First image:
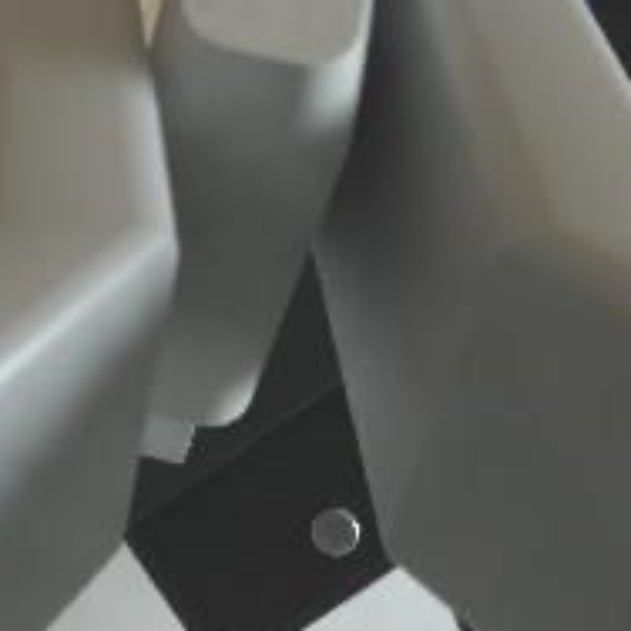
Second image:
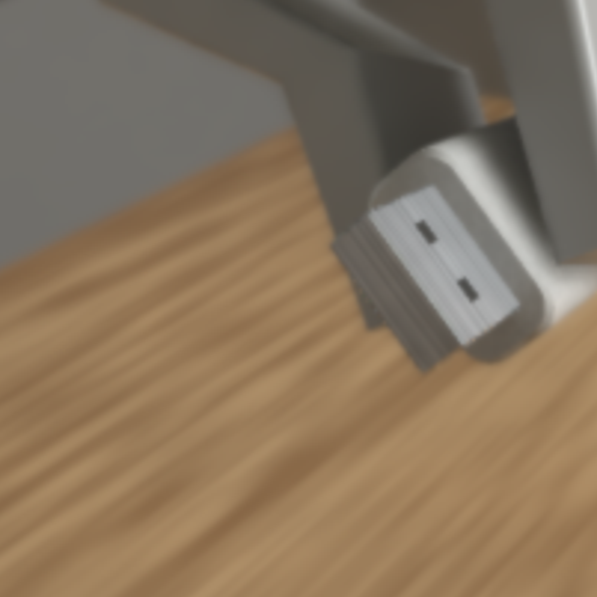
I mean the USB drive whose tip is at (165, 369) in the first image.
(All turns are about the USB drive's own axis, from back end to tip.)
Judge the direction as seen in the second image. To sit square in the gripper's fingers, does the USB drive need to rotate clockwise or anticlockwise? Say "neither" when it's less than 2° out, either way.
Clockwise
